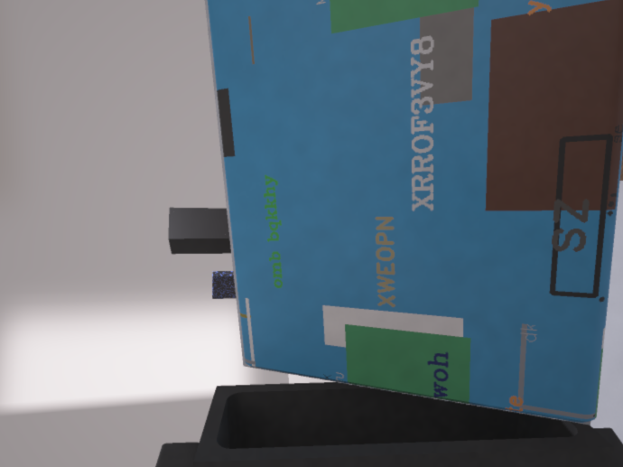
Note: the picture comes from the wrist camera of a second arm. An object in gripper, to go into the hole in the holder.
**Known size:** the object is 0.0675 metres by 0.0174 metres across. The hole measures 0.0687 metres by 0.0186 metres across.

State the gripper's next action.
Swing the object's rear end 3 degrees right, pivoting on its tip. Roll it 26 degrees counterclockwise, as seen from its rear end. Shift the object 1.5 mm left and 4.7 mm toward the camera. Then guide it straight in.
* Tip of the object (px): [399, 372]
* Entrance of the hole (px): [390, 412]
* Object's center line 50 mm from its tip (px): [395, 126]
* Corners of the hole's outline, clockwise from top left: [228, 392], [530, 383], [585, 436], [214, 449]
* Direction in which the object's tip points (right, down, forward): [0.06, 0.97, 0.22]
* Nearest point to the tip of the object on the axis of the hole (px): [391, 383]
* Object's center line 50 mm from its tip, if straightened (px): [409, 125]
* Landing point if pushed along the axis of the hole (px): [398, 400]
